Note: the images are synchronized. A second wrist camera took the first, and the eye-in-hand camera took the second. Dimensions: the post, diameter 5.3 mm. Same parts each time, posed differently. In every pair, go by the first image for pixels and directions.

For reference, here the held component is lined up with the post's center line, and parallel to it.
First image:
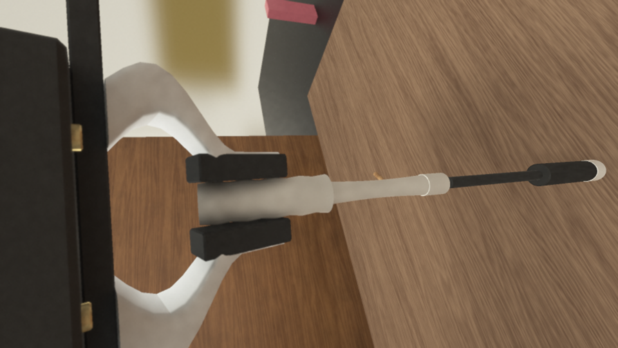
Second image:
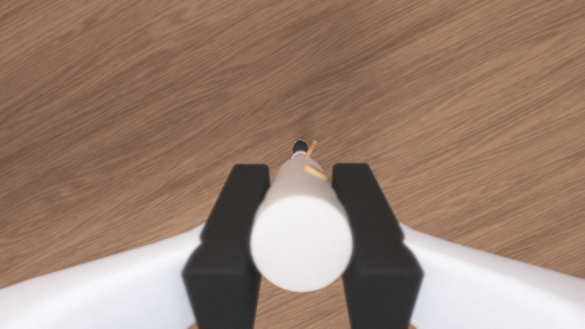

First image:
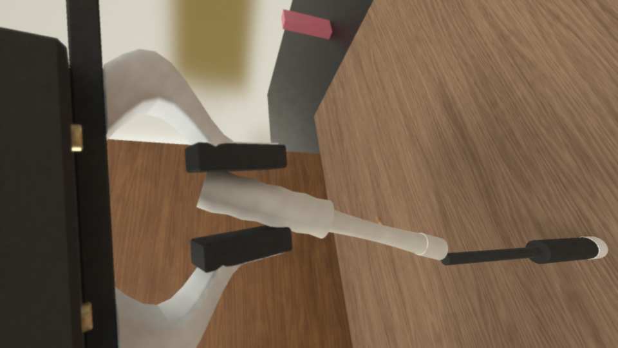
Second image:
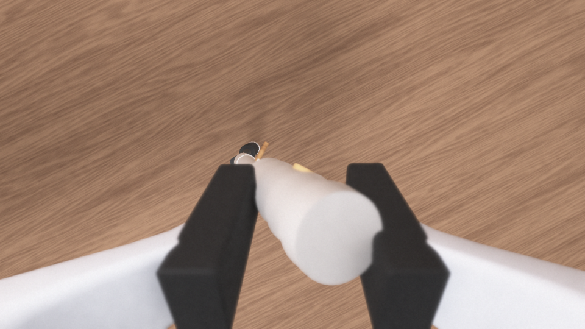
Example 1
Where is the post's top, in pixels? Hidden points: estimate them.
(444, 259)
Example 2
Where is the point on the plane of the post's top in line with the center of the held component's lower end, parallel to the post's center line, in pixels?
(444, 248)

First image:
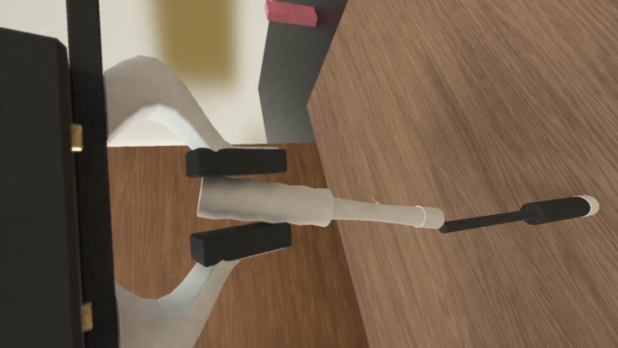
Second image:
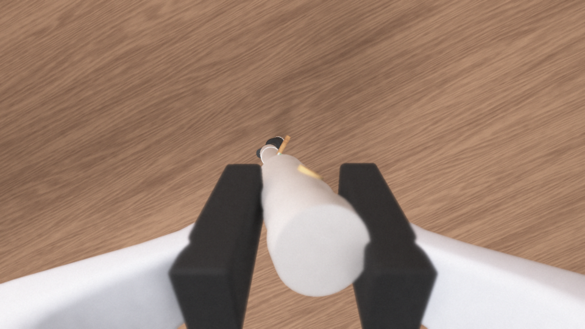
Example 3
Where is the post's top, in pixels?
(442, 227)
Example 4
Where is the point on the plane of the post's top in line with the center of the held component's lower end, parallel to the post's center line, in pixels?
(441, 217)

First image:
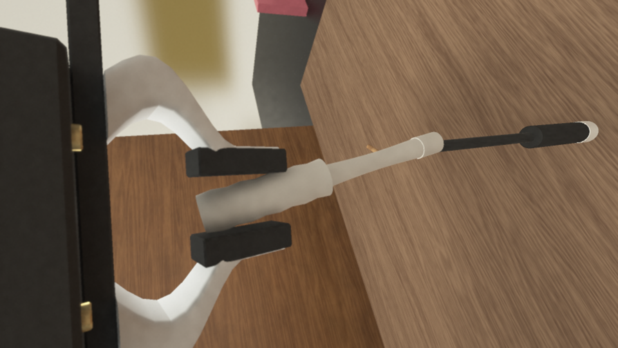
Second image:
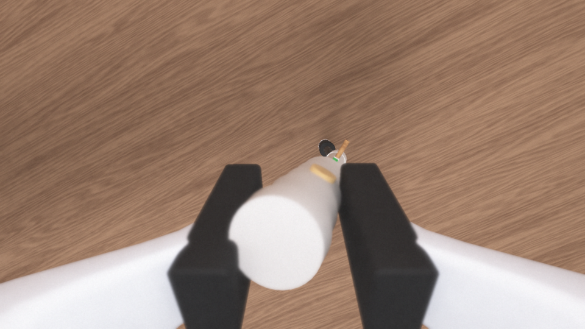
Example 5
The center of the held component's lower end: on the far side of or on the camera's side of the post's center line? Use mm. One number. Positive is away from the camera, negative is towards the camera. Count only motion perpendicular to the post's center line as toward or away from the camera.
0.2
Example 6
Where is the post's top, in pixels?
(439, 146)
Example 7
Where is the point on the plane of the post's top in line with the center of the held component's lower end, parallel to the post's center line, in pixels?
(438, 141)
